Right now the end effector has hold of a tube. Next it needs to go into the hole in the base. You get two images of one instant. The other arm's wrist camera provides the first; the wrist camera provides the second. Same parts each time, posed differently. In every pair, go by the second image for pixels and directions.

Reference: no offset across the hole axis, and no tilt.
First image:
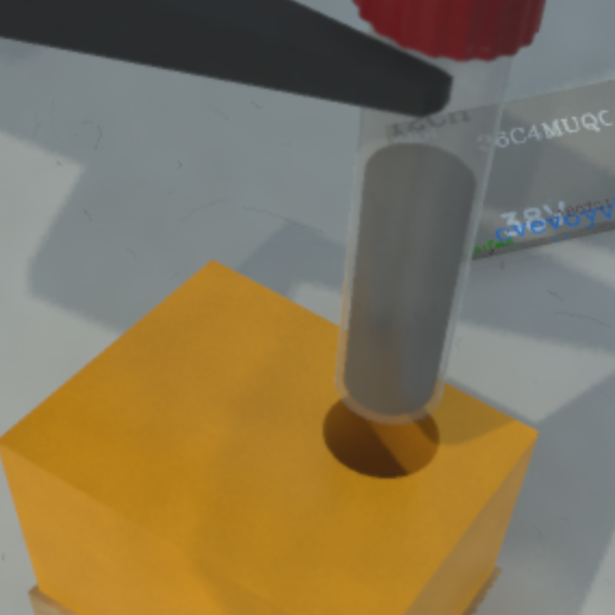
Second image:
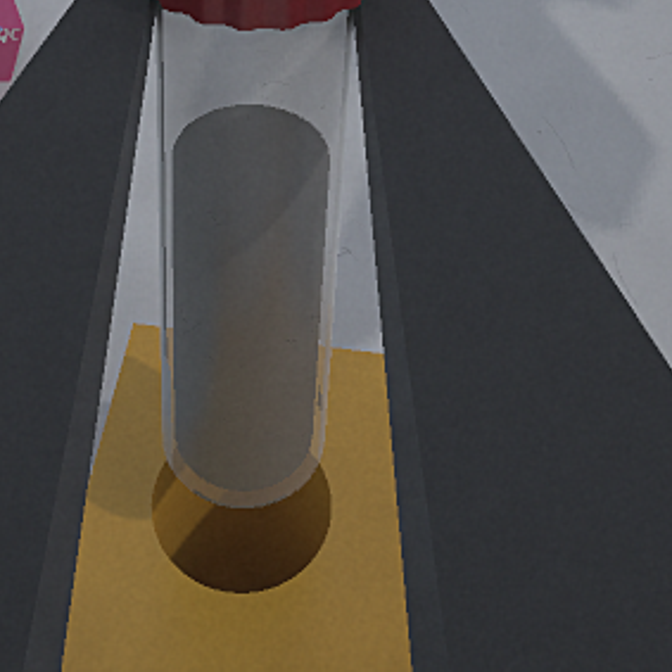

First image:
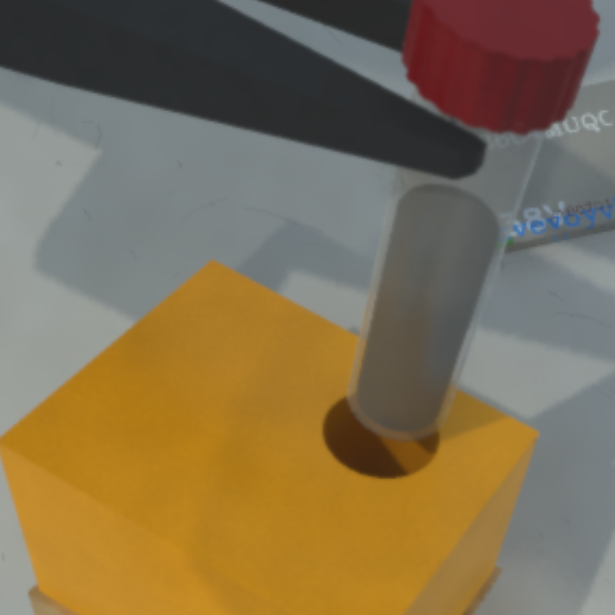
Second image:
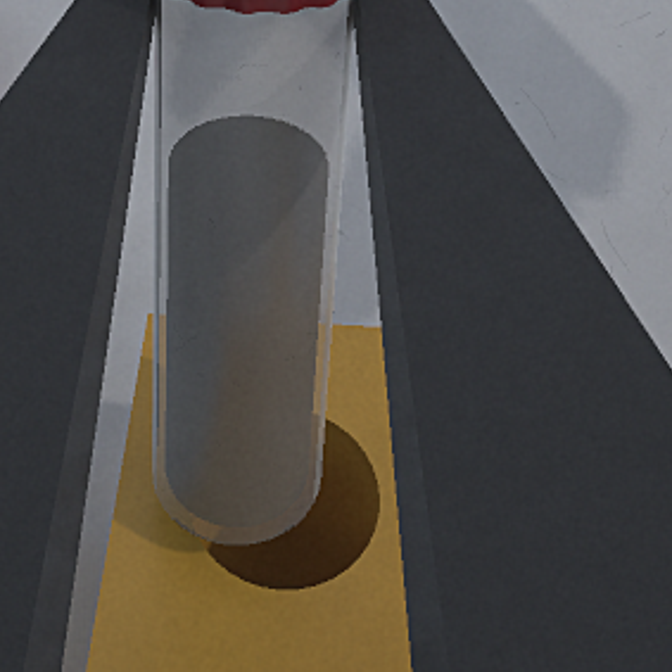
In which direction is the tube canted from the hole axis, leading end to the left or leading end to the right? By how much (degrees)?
Left, 0.5°
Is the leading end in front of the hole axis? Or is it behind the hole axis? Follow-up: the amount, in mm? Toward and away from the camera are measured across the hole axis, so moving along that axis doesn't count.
0 mm
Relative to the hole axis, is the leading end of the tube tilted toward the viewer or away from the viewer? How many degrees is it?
Toward, 4.9°
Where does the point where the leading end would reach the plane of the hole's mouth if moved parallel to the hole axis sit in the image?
(236, 492)

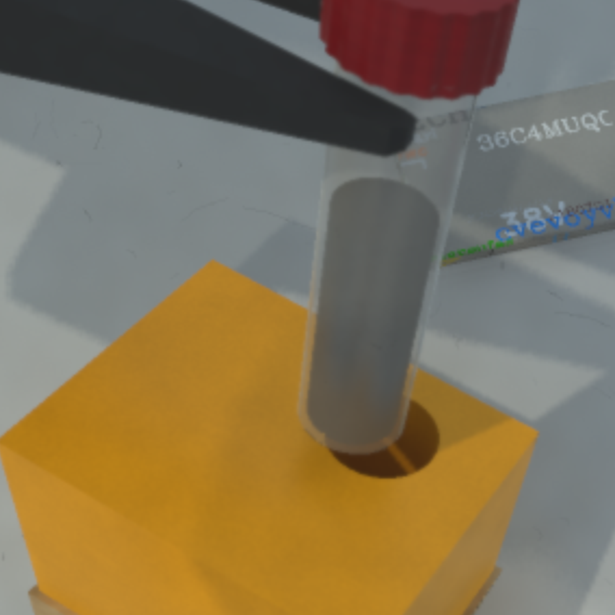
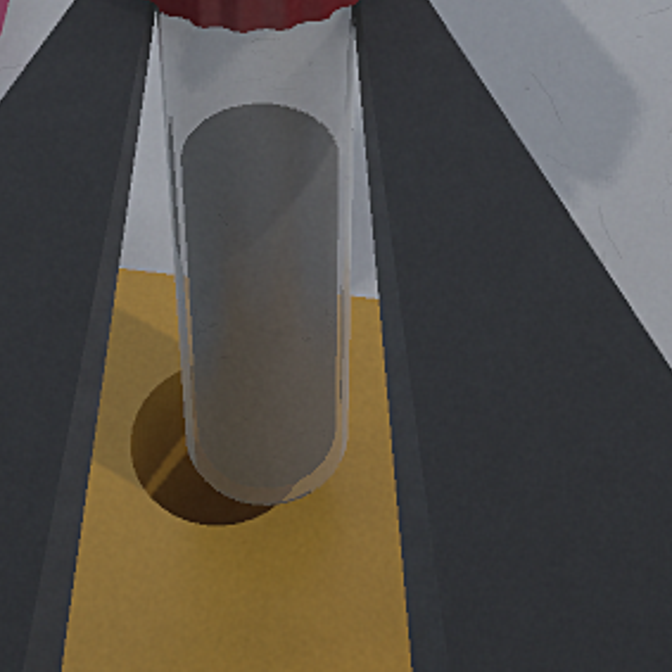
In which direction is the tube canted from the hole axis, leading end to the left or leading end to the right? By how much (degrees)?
Right, 2.6°
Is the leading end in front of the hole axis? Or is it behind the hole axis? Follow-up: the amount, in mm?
In front, 4 mm
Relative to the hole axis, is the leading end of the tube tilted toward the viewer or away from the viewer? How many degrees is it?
Toward, 1.2°
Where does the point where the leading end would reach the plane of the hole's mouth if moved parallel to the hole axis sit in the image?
(265, 471)

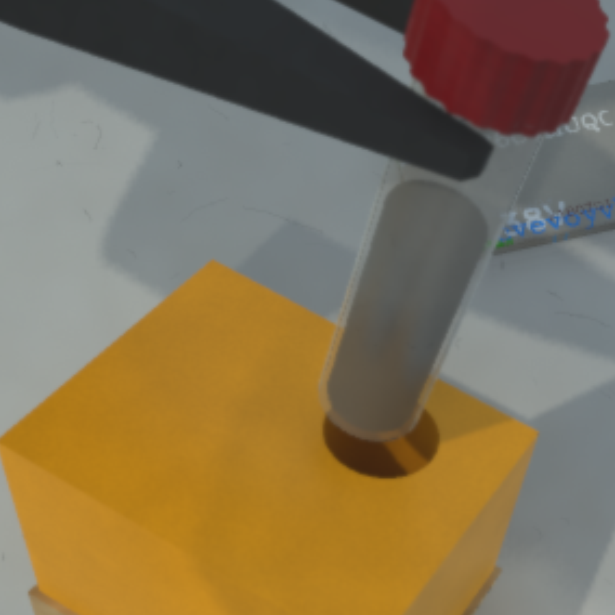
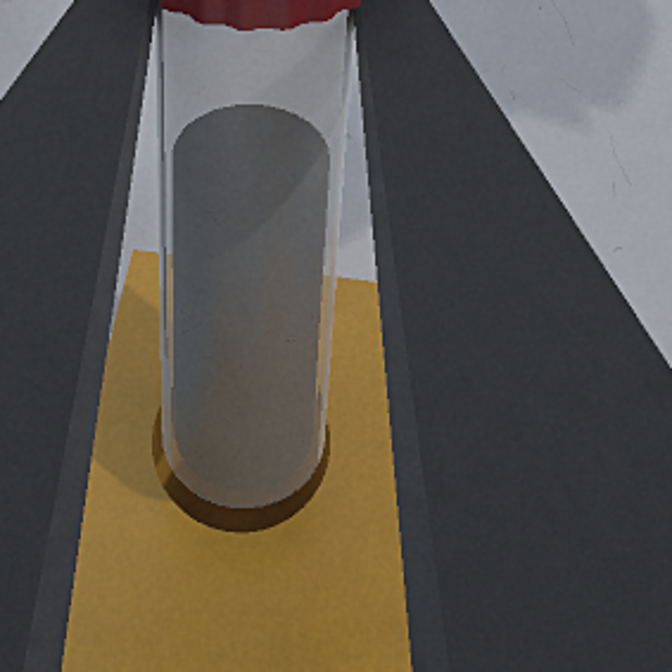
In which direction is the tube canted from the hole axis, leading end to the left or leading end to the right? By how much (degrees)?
Right, 0.6°
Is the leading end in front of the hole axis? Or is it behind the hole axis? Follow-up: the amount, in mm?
In front, 3 mm
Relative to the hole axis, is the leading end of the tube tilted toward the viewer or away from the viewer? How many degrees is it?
Toward, 9.1°
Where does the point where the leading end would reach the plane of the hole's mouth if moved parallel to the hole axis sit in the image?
(242, 464)

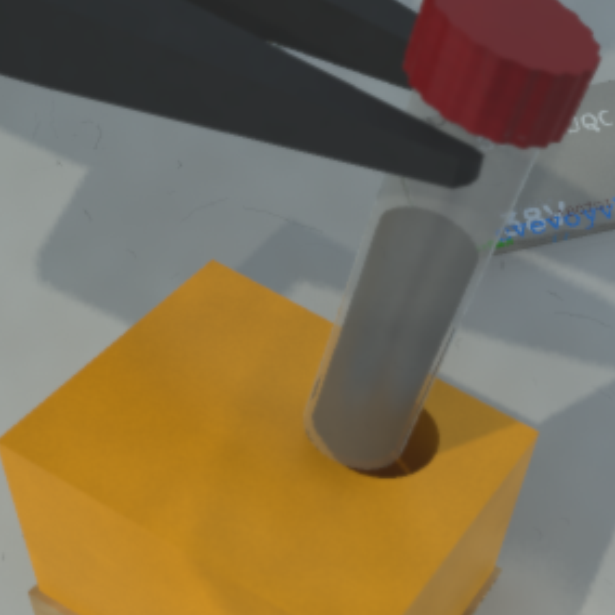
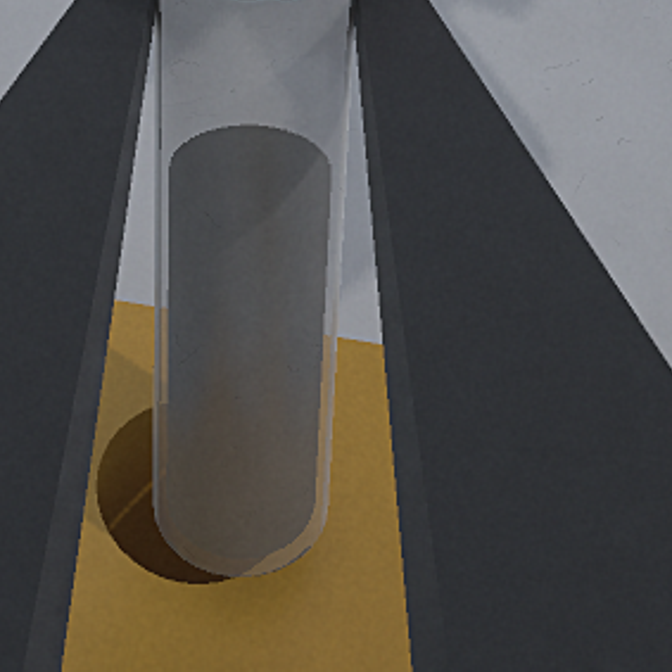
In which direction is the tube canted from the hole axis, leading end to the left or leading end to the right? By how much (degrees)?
Right, 9.0°
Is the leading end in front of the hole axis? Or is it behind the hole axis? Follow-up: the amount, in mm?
In front, 3 mm
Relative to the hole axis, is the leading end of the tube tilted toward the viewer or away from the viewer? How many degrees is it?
Toward, 7.1°
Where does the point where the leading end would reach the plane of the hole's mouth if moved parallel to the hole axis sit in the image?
(237, 520)

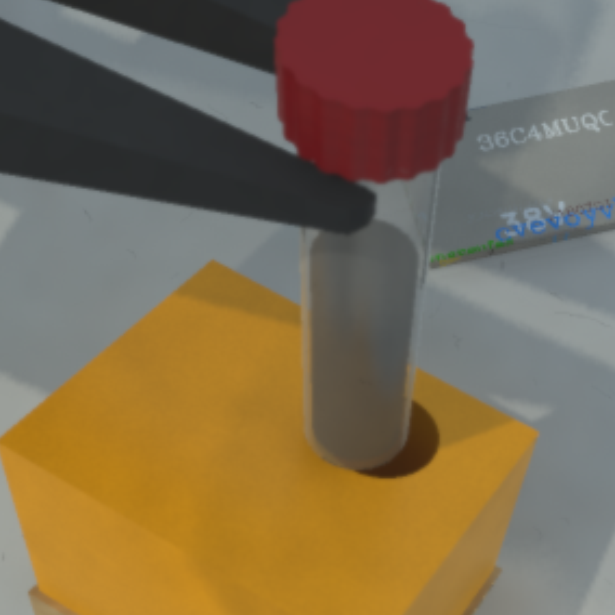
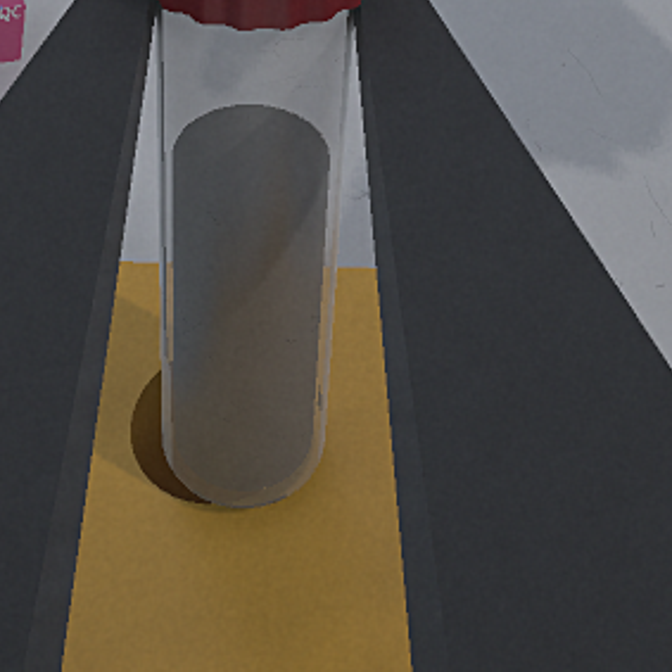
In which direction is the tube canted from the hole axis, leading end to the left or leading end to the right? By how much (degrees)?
Left, 6.8°
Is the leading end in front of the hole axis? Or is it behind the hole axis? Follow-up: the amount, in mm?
In front, 4 mm
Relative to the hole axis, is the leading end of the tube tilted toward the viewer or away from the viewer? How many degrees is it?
Away, 1.3°
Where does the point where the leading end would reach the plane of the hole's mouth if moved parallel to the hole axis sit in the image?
(244, 445)
